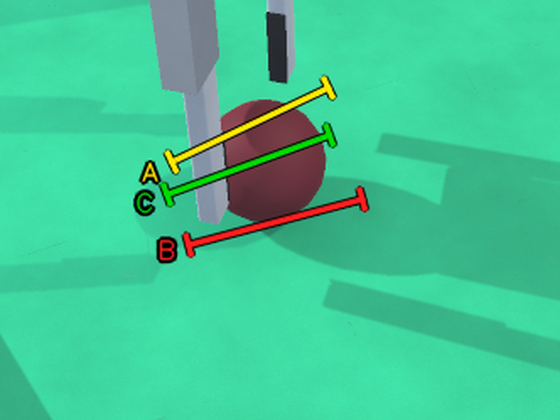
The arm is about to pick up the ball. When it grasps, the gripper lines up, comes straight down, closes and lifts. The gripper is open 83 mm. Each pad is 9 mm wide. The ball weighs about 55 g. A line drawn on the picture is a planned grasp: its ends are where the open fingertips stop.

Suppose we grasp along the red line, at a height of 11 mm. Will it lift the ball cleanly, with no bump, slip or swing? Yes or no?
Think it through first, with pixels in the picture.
Open fingertips: [188, 245] and [362, 199]
Way in: clear.
The fingers overlap it by 38 mm from their tips.
They only catch its edge, so the first finger pushes it aside.
Answer: No
